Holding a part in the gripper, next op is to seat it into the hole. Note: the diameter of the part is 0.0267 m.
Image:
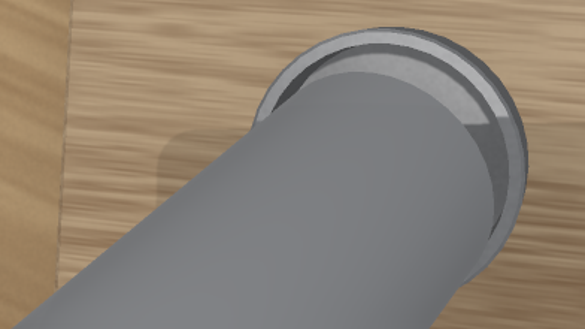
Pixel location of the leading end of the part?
[374, 186]

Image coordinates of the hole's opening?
[381, 166]

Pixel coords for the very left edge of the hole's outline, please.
[260, 162]

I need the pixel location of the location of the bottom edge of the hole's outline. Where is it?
[383, 290]

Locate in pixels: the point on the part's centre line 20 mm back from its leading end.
[303, 261]

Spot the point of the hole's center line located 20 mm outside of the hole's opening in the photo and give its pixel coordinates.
[360, 184]

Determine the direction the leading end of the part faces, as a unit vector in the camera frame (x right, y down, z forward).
[0.53, -0.23, 0.82]

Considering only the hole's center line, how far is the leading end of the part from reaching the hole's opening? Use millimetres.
Unclear when looking along the axis: about 11 to 31 mm. A side view would settle it.

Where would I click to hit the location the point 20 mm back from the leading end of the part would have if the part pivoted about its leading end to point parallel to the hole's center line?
[350, 208]

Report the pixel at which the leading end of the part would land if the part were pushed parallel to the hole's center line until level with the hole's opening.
[388, 173]

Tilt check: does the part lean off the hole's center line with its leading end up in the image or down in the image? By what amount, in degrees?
16 deg up

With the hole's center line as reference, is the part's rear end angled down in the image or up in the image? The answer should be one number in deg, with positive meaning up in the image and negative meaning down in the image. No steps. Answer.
-16

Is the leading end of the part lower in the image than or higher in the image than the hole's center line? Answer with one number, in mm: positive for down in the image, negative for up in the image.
+0.8

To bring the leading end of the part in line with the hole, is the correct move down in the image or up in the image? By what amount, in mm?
0.8 mm up

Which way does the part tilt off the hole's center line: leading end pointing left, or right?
right

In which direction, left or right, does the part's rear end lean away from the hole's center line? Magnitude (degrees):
14 deg left

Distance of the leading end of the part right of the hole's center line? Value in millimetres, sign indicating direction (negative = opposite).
+0.8

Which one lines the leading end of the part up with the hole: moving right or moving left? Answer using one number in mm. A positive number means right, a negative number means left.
-0.8

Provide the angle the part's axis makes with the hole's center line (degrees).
22
